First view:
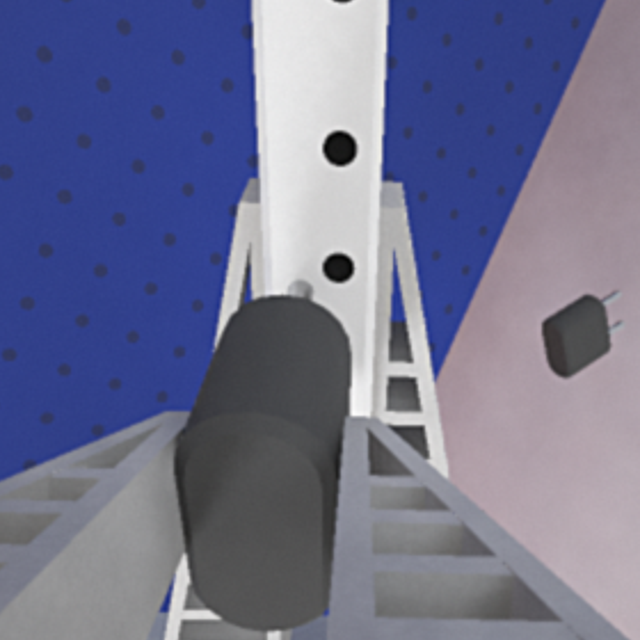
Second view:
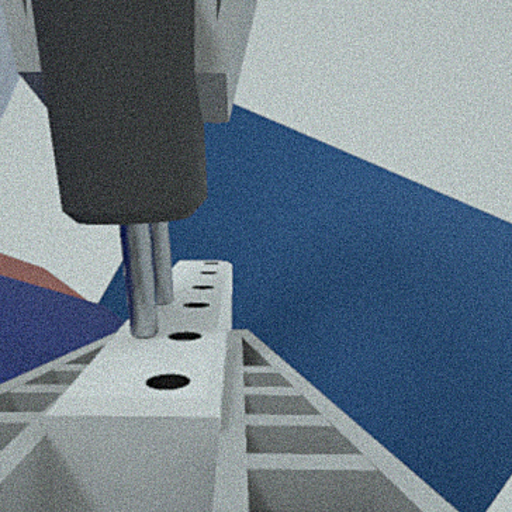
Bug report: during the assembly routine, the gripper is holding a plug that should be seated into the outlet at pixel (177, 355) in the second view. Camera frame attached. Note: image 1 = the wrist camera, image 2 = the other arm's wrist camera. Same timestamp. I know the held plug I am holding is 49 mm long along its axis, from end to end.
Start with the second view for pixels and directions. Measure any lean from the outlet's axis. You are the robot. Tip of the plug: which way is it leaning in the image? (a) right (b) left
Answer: a
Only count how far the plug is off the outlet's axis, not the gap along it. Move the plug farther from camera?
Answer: No
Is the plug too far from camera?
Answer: Yes
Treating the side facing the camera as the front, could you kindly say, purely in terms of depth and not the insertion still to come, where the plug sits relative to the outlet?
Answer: Behind it
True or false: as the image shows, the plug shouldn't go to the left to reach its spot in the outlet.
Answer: True
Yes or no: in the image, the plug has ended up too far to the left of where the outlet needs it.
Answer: Yes
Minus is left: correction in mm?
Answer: 3.2 mm
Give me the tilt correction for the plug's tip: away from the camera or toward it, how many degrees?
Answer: Toward the camera, 2°
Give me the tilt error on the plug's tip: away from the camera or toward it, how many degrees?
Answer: Away from the camera, 2°
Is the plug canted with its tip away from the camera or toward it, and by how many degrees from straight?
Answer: Tip away from the camera, 2°
